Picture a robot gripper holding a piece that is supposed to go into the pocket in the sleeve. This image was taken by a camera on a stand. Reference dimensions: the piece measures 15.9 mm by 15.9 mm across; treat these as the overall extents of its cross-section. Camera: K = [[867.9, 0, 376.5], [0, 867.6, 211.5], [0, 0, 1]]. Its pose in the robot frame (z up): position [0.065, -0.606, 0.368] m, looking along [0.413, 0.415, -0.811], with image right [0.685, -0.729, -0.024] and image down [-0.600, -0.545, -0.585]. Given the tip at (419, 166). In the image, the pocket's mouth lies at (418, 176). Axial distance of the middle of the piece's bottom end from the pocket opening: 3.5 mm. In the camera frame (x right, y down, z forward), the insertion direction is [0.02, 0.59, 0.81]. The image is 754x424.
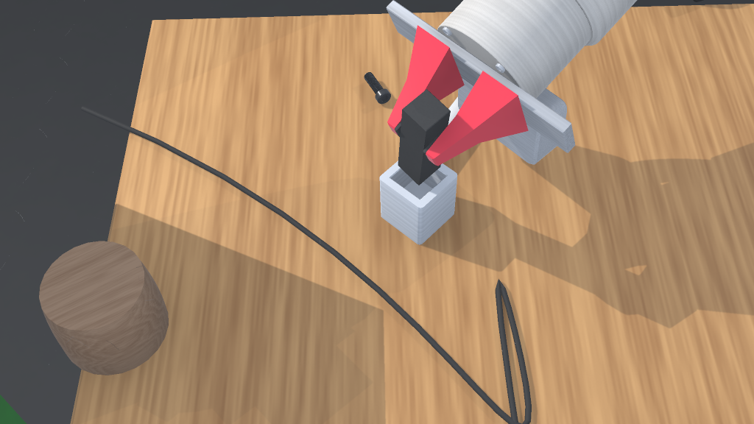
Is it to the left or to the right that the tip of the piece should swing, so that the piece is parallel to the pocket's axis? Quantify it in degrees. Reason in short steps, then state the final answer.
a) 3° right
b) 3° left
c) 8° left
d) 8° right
Tip at (419, 166)
50 mm back along its center line: (425, 120)
If it were straight, that would be at (420, 101)
The difference has a component of 4.7 px to the right
At about 2.11 px/mm, that's 4.7 / 2.11 = 2.2 mm
Its top leans asin(2.2 / 50) = 3° that way, so its tip points to the left
Final answer: a
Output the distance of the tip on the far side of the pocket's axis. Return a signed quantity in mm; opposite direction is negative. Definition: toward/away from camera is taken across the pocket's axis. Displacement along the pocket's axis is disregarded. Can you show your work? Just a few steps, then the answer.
Tip at (419, 166), pocket at (418, 176)
Gap along the axis ≈ 3.5 mm
Pushed straight in, it lands at (419, 170)
Its miss has a component of 5.7 px further from the camera
Scale that way ≈ 1.49 px/mm
Offset = 5.7 / 1.49 = 3.8 mm
Final answer: 3.8
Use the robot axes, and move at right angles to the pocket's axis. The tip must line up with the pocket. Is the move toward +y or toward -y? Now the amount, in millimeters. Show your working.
Move to the right ≈ -0.2 mm, along [0.65, -0.76, 0.00]
Move further from the camera ≈ -3.8 mm, along [0.76, 0.65, 0.00]
y: -0.2 × -0.76 + -3.8 × 0.65 = -2.3 mm
Final answer: -y, 2.3 mm
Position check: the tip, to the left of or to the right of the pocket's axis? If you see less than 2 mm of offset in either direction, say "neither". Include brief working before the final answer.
Tip at (419, 166), pocket at (418, 176)
Gap along the axis ≈ 3.5 mm
Pushed straight in, it lands at (419, 170)
Its miss has a component of 0.4 px to the right
Scale that way ≈ 1.9 px/mm
Offset = 0.4 / 1.9 = 0.2 mm
Final answer: neither
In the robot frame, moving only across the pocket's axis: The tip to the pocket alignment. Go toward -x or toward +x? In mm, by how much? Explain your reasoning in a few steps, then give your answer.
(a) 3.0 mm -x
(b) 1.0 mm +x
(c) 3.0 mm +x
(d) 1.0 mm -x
Move to the right ≈ -0.2 mm, along [0.65, -0.76, 0.00]
Move further from the camera ≈ -3.8 mm, along [0.76, 0.65, 0.00]
x: -0.2 × 0.65 + -3.8 × 0.76 = -3.0 mm
Final answer: a
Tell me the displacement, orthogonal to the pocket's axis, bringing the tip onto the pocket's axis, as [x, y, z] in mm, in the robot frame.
[-3.1, -2.3, 0.0]
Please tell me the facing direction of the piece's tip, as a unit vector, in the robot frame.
[0.14, 0.18, -0.97]
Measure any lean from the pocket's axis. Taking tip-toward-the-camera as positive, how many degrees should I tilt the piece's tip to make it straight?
13 degrees
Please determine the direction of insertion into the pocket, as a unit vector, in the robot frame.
[0.00, 0.00, -1.00]
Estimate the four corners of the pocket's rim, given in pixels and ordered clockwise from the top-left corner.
(390, 177), (416, 154), (446, 175), (420, 199)
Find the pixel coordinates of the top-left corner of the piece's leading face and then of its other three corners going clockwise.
(397, 165), (419, 147), (440, 167), (418, 185)
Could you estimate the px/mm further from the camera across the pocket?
1.5
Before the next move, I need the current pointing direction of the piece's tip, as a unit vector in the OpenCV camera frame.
[-0.01, 0.39, 0.92]
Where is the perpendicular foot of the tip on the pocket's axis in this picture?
(418, 172)
